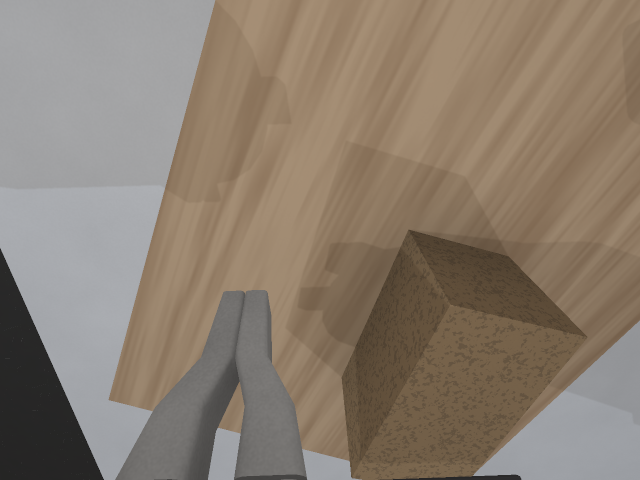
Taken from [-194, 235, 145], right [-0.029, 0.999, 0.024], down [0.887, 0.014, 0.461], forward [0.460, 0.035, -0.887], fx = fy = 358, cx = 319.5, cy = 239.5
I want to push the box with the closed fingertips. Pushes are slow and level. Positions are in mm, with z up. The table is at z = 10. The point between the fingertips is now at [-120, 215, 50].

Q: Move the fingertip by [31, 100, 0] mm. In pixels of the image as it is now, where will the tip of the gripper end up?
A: [520, 372]

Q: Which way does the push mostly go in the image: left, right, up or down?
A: right

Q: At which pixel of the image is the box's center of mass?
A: [433, 362]

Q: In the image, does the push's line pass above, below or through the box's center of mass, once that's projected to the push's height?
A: Above it

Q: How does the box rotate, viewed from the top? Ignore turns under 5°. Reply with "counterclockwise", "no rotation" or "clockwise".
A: clockwise
